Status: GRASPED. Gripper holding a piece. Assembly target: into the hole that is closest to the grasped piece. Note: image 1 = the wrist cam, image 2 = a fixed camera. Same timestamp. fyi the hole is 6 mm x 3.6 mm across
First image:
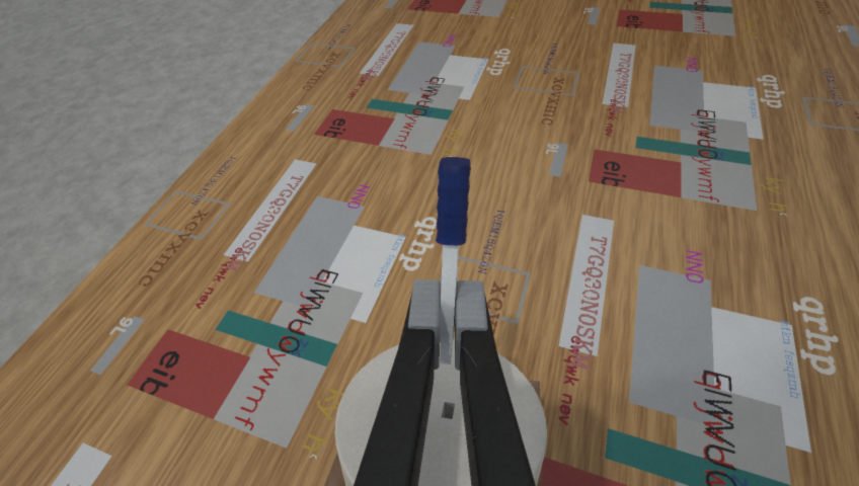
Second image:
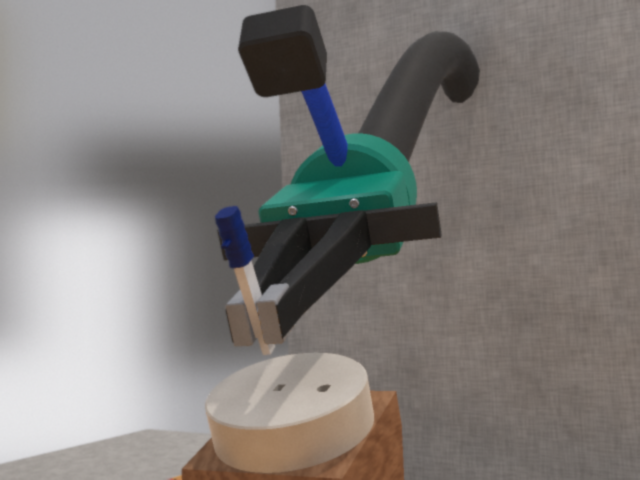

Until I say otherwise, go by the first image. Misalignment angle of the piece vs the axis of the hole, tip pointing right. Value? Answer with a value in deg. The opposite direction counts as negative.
-1
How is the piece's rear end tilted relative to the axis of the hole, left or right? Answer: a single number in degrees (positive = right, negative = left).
+1
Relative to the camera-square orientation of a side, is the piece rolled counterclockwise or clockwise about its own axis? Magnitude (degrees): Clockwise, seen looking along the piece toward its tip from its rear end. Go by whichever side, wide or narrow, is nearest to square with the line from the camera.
3° clockwise
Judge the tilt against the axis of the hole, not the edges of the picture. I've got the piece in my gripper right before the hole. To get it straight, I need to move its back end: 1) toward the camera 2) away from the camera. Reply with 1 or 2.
1
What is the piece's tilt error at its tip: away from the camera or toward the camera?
The tip is off by 10° toward the camera.
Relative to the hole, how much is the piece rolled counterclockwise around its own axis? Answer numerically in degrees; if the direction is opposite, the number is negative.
+4
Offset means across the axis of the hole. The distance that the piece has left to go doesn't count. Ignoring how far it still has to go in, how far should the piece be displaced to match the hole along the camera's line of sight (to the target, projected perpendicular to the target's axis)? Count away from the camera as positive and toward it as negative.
-5 mm
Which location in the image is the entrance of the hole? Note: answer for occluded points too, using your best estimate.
(448, 410)
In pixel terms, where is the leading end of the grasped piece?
(445, 358)
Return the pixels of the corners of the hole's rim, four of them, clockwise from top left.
(444, 401), (455, 403), (452, 419), (441, 417)
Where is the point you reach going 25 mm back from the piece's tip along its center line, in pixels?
(449, 288)
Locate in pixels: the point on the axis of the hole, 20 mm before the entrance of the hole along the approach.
(449, 369)
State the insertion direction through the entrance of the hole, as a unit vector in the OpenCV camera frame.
[0.01, 0.82, 0.57]
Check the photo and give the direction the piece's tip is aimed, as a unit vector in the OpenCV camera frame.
[-0.02, 0.91, 0.42]
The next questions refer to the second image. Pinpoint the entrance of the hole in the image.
(279, 387)
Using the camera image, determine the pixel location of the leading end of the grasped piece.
(269, 350)
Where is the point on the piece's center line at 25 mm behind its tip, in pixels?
(252, 297)
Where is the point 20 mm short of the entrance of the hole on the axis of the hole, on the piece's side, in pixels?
(270, 343)
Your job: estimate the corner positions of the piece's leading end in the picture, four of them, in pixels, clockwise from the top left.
(267, 346), (275, 346), (270, 354), (263, 355)
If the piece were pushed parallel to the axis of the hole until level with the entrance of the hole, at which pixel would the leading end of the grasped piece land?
(277, 393)
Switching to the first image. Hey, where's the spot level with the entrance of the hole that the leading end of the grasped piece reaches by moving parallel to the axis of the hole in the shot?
(445, 396)
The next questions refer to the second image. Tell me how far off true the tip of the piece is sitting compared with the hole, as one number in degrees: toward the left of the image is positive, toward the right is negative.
-5°
